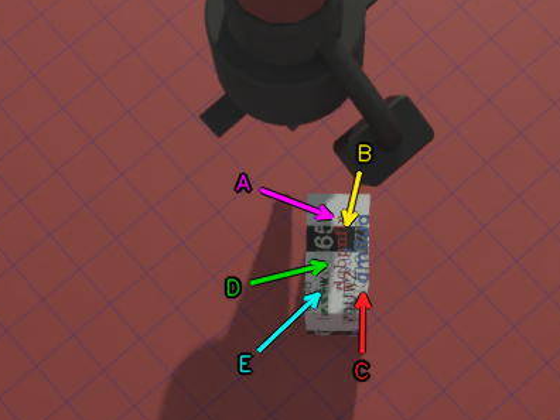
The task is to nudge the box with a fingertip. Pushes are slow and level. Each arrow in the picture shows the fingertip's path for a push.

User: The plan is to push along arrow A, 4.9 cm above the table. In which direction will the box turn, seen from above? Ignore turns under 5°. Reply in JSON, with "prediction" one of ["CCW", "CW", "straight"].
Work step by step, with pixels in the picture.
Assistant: The push goes from (262, 190) to (330, 216).
In the picture, it goes mostly right.
The center of mass is at (337, 267).
The push's line passes above the center of mass.
Pushing right, above the center of mass, turns it clockwise.
Answer: {"prediction": "CW"}
